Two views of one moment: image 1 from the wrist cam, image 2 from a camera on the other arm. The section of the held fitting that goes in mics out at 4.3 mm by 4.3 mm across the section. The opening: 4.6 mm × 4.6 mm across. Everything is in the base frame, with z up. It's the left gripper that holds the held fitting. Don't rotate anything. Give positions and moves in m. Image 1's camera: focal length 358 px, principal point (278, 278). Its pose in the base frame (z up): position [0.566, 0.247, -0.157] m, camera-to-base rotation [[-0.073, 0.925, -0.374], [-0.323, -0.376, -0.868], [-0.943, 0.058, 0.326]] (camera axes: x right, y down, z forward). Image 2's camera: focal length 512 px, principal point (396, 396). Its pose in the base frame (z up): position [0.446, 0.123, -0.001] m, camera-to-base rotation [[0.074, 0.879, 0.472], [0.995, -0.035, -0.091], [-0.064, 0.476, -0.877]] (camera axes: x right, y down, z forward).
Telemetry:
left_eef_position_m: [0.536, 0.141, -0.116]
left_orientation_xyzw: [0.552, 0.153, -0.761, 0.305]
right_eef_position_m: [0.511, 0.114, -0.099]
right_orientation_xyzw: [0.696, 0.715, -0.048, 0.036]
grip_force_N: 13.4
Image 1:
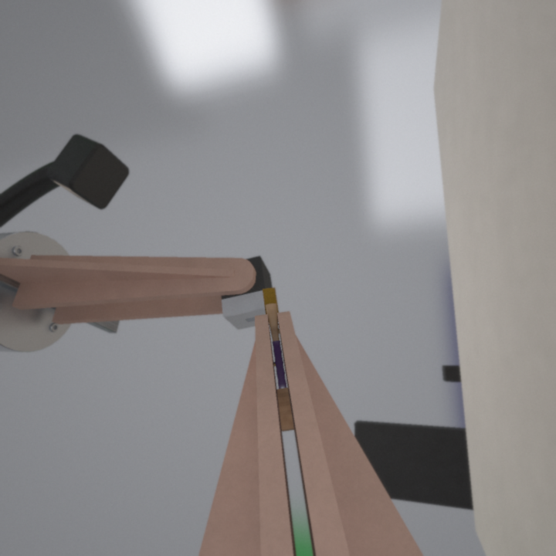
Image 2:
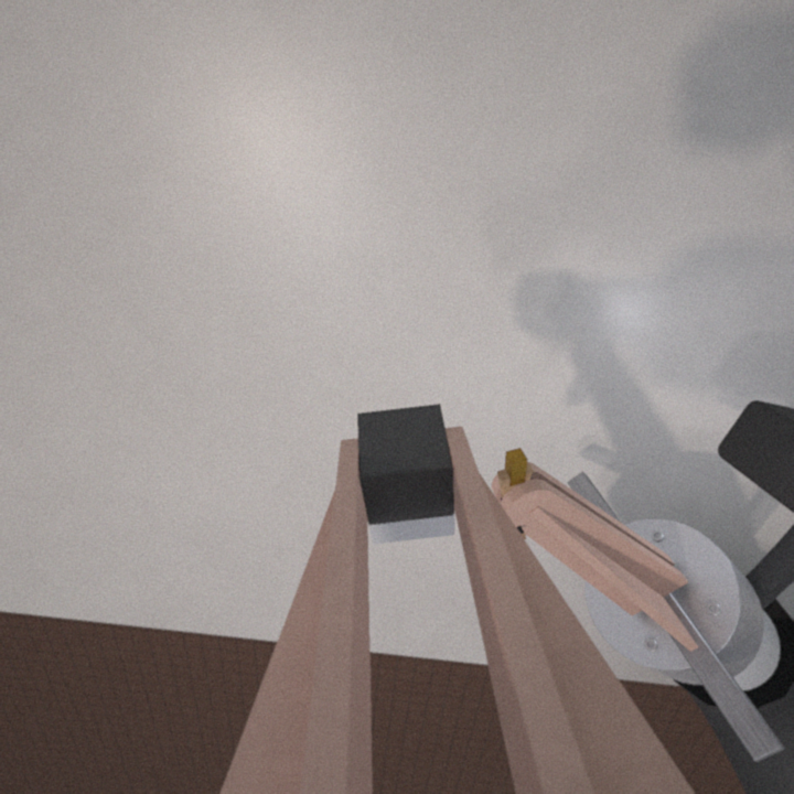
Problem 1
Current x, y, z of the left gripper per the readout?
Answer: [0.536, 0.141, -0.116]

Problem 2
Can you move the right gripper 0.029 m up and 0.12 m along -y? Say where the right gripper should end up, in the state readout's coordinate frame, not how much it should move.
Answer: [0.511, -0.006, -0.070]

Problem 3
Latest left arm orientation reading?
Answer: [0.552, 0.153, -0.761, 0.305]
